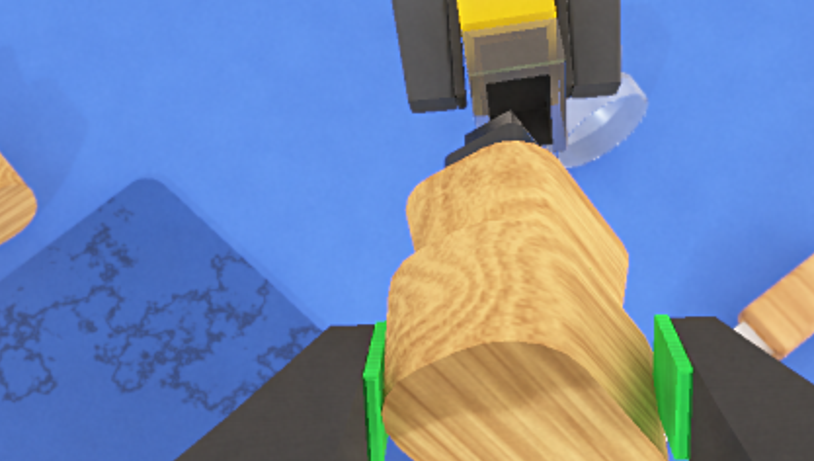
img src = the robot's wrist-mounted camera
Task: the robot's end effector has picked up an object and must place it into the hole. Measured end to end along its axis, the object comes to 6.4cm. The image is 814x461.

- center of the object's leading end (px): (515, 154)
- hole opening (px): (520, 115)
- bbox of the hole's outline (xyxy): [485, 74, 553, 153]
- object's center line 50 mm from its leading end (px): (526, 374)
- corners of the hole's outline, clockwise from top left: (485, 83), (549, 74), (553, 144), (493, 153)
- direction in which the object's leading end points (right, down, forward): [0.00, -0.74, 0.68]
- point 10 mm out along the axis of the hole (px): (528, 159)
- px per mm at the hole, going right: 5.5

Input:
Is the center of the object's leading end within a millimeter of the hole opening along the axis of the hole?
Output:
no
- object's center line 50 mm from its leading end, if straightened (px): (557, 417)

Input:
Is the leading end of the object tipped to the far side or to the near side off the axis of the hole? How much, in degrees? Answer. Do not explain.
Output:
far side, 15°

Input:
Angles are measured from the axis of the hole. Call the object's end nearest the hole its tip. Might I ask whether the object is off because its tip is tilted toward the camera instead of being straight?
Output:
No

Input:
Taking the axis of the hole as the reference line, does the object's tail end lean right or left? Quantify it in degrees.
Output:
left, 4°

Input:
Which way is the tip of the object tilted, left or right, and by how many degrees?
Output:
Right, 4 degrees

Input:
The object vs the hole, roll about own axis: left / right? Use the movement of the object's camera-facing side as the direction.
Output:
left

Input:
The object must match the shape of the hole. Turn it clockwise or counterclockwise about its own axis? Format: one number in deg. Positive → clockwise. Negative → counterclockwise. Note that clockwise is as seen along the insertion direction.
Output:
+27

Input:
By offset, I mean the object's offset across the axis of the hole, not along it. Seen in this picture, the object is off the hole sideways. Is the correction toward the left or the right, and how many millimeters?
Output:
Toward the right, 2.1 mm

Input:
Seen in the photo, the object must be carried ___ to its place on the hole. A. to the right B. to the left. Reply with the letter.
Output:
A

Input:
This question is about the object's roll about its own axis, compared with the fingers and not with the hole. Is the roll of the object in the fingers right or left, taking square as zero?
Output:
left

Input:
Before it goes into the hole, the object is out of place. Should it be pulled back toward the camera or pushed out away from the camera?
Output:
Pushed out

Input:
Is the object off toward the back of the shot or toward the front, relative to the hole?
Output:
Toward the front

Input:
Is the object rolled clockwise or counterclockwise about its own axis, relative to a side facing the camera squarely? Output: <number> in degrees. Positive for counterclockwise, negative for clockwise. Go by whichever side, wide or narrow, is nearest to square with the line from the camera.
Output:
+29
